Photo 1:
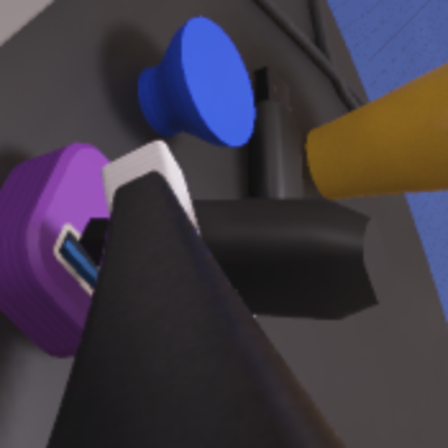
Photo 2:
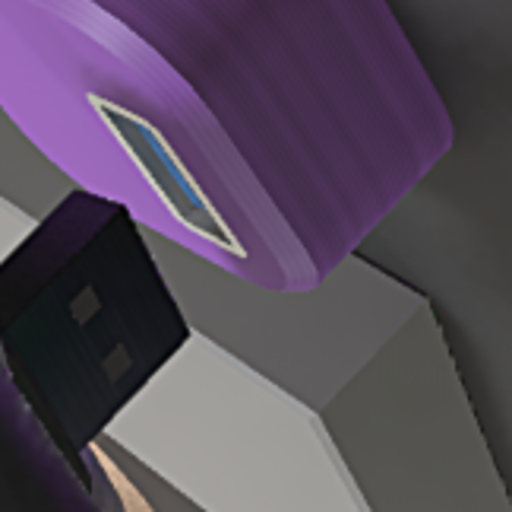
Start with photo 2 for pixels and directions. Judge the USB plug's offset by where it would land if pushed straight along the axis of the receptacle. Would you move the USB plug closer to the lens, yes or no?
Yes
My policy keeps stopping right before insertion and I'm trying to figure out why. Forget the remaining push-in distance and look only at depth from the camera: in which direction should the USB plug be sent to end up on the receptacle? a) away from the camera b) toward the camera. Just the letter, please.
b
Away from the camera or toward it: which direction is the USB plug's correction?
Toward the camera.
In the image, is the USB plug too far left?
No
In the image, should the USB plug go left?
Yes
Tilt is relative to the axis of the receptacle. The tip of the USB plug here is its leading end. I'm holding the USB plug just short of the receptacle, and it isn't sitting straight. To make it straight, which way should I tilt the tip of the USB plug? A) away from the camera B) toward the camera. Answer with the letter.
B
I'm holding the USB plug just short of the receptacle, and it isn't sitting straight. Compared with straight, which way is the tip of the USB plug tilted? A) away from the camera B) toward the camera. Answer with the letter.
A
